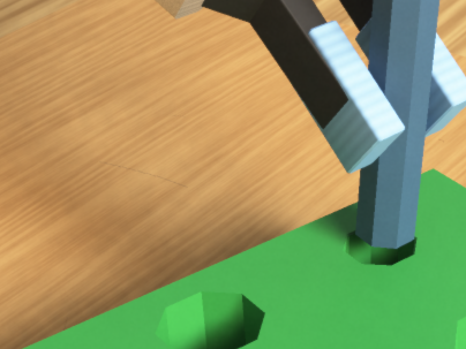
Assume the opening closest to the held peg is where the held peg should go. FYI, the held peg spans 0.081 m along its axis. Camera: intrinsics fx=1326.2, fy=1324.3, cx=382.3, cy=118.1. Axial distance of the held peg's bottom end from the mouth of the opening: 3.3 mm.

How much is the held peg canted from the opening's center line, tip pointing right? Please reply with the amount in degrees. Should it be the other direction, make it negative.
-5

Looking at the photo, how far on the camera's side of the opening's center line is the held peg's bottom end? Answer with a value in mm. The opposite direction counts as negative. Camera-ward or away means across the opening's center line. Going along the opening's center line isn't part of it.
-1.6

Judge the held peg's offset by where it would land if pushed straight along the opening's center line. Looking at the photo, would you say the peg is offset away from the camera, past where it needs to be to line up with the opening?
Yes

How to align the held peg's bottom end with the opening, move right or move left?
Left

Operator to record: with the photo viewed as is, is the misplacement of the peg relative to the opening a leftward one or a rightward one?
Rightward

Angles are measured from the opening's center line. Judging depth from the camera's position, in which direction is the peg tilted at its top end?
Toward the camera's position

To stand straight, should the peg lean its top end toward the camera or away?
away
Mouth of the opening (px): (380, 244)
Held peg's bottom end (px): (385, 229)
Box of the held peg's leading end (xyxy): [355, 211, 414, 248]
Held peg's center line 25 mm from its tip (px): (392, 146)
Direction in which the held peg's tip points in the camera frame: [-0.07, 0.84, 0.55]
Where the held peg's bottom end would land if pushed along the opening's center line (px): (385, 240)
